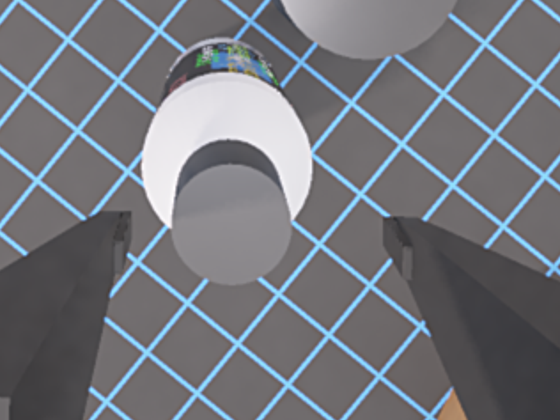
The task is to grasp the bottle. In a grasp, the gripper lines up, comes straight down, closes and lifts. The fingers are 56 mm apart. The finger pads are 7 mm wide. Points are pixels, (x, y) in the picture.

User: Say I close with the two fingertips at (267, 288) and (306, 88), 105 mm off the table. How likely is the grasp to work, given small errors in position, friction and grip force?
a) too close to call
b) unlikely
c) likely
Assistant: b
